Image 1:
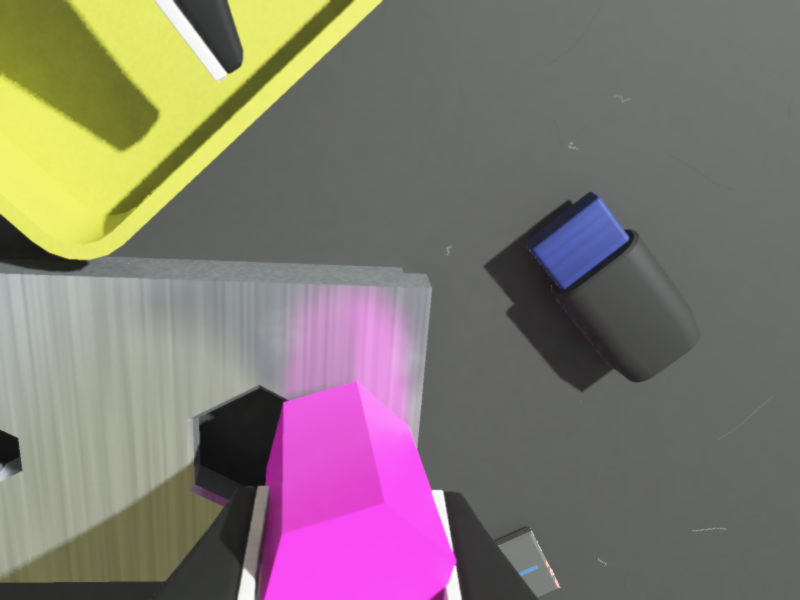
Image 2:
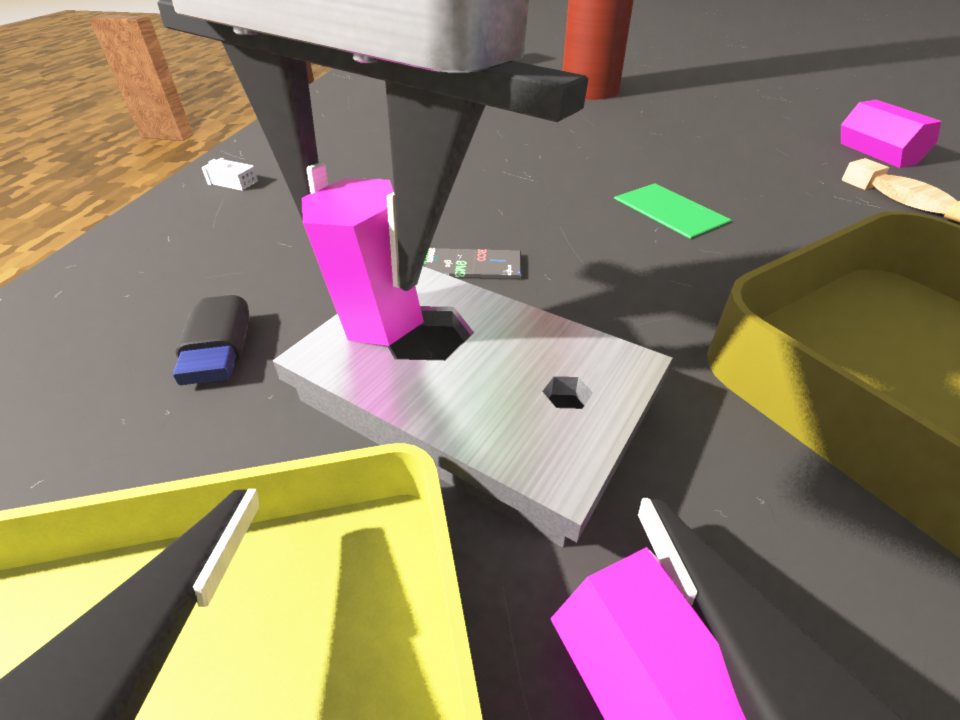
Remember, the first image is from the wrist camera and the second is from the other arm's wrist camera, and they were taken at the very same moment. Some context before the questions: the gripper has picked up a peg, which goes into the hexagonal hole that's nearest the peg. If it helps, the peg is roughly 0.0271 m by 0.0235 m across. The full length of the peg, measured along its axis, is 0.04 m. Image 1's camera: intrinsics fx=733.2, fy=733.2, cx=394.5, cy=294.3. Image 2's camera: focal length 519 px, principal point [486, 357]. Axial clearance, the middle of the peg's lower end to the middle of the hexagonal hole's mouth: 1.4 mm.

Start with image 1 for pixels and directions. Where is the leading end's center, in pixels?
[338, 447]

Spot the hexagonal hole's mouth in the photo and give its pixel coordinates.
[258, 456]

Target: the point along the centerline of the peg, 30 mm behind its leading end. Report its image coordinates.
[351, 546]

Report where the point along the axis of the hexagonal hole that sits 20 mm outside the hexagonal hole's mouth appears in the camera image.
[248, 527]

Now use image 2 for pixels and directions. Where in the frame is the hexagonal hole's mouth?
[426, 331]

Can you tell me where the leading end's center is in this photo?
[383, 317]

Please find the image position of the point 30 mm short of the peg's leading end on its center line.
[358, 234]

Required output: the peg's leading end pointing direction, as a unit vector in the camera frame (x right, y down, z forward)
[0.08, 0.70, 0.71]

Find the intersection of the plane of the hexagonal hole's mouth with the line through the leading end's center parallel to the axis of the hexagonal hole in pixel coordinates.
[383, 320]

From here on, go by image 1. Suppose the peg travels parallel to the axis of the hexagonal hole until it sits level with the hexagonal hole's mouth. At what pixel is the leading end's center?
[337, 443]

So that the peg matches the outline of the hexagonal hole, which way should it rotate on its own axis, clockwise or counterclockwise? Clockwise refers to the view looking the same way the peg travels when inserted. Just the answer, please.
Counterclockwise

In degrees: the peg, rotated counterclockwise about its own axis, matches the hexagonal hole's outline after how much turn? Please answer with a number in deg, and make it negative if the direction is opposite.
+12

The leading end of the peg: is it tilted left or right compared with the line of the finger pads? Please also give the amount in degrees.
Left, 4 degrees

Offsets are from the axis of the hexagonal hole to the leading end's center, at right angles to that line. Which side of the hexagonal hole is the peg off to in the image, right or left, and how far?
Right, 14.3 mm

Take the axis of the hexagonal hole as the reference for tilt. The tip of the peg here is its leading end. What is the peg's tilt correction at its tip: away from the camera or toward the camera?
The tip needs 5° toward the camera.

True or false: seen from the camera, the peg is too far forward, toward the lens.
True

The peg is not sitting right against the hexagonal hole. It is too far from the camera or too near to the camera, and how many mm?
Too near to the camera, by 3.4 mm.

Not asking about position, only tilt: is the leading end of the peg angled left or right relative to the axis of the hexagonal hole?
Left

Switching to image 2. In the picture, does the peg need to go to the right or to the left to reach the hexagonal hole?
It needs to go to the right.

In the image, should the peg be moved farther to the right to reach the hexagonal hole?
Yes

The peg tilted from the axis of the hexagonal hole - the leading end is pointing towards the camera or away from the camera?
Away

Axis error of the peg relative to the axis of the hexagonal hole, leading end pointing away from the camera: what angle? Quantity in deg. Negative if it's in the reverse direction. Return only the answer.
+2

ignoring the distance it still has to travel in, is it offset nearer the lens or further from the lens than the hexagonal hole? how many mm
further from the lens, 7.9 mm

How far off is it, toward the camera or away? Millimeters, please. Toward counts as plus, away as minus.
-7.9 mm
